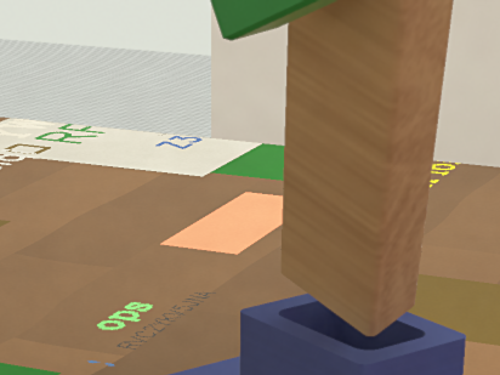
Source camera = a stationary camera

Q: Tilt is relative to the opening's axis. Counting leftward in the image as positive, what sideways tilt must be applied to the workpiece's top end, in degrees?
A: 2°

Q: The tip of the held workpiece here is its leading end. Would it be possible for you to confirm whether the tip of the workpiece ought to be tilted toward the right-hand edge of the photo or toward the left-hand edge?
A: It ought to be tilted toward the right-hand edge.

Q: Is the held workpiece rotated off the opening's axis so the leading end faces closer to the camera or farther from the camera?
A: farther

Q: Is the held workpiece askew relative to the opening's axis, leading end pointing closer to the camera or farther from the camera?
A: farther

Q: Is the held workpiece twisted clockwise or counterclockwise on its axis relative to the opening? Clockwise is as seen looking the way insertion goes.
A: counterclockwise
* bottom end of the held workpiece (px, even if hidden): (346, 289)
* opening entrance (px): (350, 323)
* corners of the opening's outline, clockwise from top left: (271, 312), (336, 296), (433, 334), (365, 352)
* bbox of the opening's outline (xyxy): [271, 296, 433, 352]
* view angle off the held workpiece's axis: 43 deg
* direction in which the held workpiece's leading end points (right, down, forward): [0.03, 0.60, 0.80]
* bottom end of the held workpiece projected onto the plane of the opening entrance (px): (345, 323)
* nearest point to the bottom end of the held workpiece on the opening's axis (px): (352, 289)
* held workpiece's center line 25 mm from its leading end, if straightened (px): (352, 150)
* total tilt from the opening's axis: 29 deg
